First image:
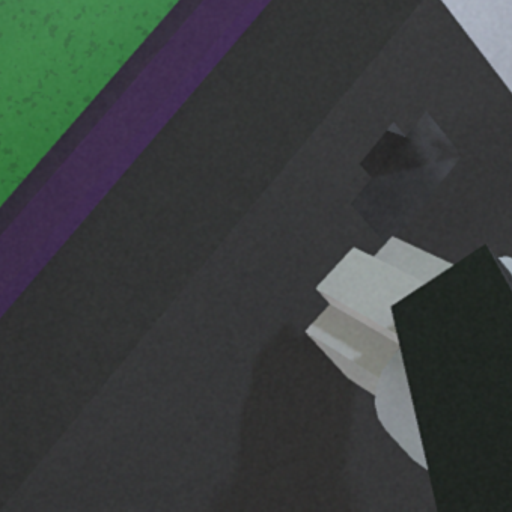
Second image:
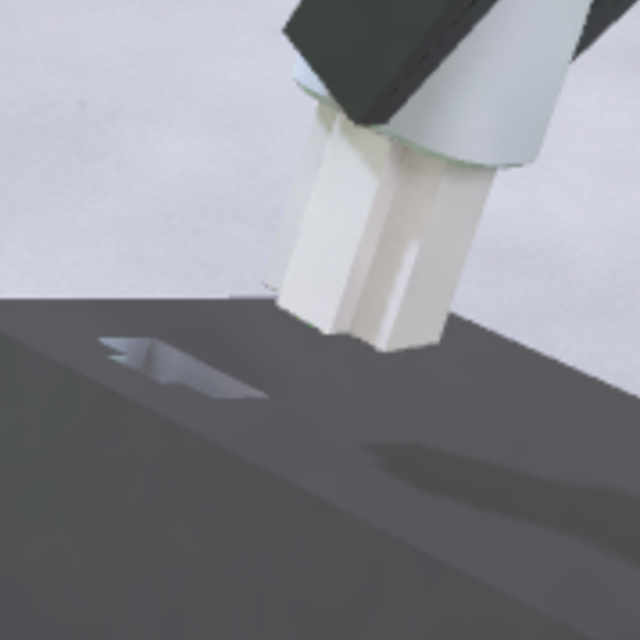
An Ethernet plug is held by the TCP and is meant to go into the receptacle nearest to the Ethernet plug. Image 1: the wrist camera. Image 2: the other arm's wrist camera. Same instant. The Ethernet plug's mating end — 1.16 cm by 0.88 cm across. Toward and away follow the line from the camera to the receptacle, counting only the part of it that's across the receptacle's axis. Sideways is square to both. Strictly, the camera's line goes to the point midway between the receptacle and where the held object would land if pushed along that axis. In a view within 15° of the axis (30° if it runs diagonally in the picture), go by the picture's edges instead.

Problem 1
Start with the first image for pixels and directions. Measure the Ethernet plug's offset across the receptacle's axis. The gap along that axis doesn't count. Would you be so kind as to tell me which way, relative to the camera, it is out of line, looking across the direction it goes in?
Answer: Toward the camera

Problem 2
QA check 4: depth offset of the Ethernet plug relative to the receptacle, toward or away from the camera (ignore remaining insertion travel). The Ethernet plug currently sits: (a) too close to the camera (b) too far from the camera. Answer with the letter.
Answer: a

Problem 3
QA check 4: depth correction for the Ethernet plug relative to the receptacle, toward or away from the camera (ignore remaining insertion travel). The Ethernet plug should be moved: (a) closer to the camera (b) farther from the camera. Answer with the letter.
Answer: b

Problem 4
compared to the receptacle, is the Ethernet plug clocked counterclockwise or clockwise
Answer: clockwise

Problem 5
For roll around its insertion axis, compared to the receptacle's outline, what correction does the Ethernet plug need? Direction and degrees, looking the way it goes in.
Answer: Counterclockwise 2°

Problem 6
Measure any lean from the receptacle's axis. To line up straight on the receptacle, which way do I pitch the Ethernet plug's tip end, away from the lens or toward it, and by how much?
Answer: Toward the lens, 7°

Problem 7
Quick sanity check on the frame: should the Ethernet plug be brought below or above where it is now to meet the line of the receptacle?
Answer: Above

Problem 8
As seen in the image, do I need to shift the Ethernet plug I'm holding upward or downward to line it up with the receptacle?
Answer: upward
